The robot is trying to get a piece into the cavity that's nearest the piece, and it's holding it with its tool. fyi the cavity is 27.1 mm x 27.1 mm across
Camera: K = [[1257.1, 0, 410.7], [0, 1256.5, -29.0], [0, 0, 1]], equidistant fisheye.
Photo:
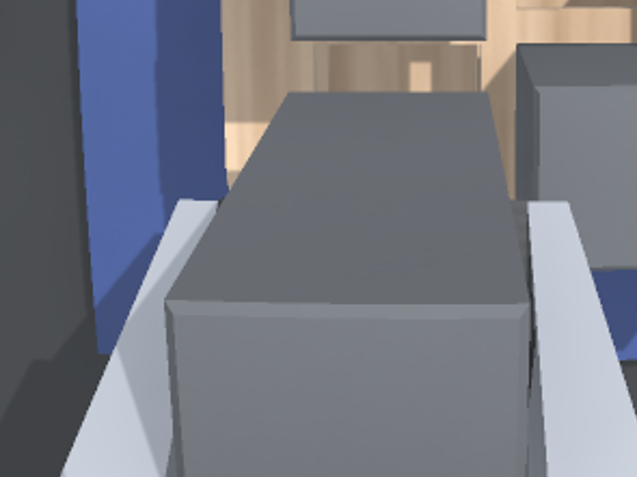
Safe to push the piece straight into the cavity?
Yes. It's lined up and straight, so push it straight in.
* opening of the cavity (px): (398, 126)
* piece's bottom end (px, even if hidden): (389, 186)
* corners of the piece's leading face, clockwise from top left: (295, 96), (481, 96), (480, 272), (300, 271)
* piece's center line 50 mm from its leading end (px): (369, 323)
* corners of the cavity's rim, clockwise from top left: (313, 44), (481, 43), (480, 205), (317, 205)
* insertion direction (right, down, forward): [0.02, -0.10, 0.99]
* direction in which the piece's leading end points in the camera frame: [0.02, -0.10, 0.99]
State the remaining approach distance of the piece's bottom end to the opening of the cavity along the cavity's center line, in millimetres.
Unclear when looking along the axis: roughly 28 to 50 mm. A side view would help.
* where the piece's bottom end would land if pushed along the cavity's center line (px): (398, 126)
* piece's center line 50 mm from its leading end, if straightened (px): (368, 323)
